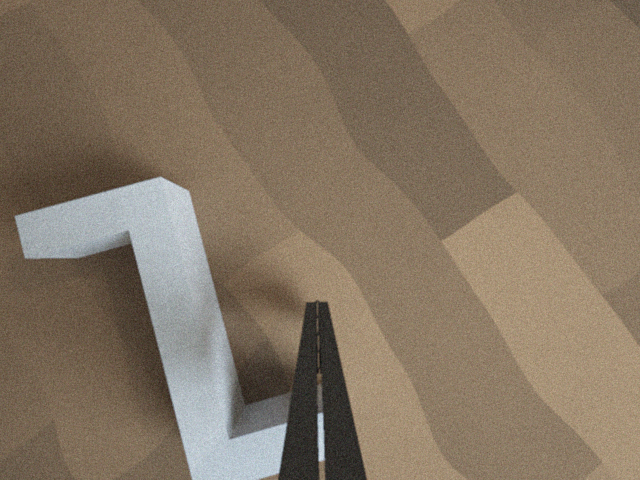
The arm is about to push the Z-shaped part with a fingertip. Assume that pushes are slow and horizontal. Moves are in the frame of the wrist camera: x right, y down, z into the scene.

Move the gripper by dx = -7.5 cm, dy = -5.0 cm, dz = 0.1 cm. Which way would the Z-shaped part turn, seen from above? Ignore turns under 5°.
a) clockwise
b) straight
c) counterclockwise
c

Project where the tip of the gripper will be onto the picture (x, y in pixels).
(165, 213)

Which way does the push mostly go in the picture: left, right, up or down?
left

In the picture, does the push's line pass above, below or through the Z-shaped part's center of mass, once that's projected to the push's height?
Above it

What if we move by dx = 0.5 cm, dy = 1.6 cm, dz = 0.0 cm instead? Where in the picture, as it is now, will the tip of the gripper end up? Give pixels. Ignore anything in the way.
(327, 346)

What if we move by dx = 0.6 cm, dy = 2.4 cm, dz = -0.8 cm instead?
(329, 369)

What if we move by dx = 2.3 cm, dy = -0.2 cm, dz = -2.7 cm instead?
(373, 323)

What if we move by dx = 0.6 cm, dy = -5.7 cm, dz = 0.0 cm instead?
(329, 197)
